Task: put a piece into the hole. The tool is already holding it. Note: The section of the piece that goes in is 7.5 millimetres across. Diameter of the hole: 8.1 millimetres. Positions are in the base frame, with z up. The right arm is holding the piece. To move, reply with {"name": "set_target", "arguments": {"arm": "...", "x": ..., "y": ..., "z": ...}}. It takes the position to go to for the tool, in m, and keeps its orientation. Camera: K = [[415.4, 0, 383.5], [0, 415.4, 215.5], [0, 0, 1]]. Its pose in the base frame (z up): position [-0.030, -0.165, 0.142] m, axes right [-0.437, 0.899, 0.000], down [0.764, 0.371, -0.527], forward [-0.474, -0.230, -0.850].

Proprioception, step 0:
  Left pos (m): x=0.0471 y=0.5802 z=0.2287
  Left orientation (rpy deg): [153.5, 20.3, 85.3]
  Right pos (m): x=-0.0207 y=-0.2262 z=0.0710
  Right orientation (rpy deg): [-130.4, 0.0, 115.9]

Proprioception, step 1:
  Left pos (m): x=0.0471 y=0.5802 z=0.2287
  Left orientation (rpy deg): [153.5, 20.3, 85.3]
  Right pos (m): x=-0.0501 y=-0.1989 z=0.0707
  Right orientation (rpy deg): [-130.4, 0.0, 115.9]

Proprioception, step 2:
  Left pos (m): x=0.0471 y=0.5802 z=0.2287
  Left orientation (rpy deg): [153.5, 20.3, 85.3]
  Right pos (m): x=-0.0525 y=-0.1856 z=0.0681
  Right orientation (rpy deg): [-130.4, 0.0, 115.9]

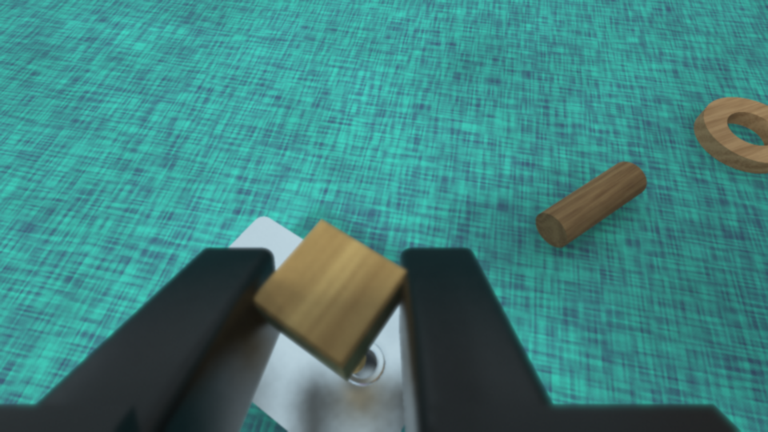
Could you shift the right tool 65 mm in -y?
{"name": "set_target", "arguments": {"arm": "right", "x": -0.0525, "y": -0.2506, "z": 0.0681}}
